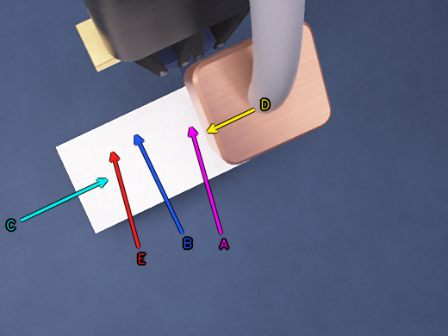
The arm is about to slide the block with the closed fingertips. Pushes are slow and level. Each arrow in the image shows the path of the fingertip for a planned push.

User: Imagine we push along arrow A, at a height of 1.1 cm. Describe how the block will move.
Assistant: It slides, and turns counterclockwise by about 25° (seen from above).
